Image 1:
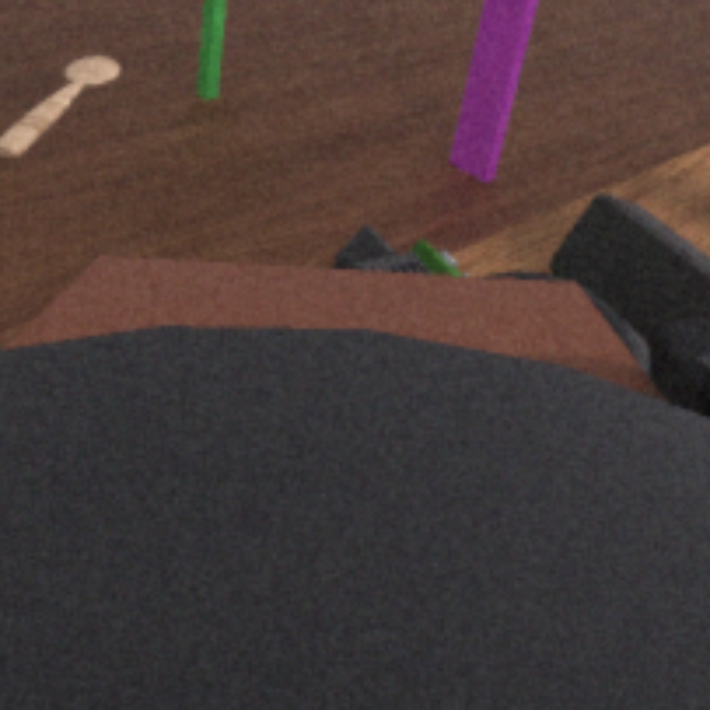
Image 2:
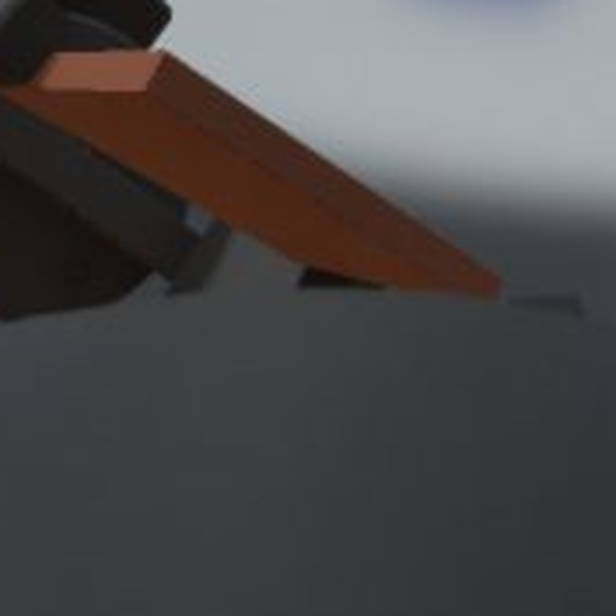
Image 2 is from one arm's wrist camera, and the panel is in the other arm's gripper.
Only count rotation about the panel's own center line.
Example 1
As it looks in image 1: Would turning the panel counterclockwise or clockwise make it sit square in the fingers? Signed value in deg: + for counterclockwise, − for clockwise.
7
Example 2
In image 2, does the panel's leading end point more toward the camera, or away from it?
toward
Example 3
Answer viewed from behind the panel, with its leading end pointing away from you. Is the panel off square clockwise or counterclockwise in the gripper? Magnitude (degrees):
7° clockwise
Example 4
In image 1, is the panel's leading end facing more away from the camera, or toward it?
away
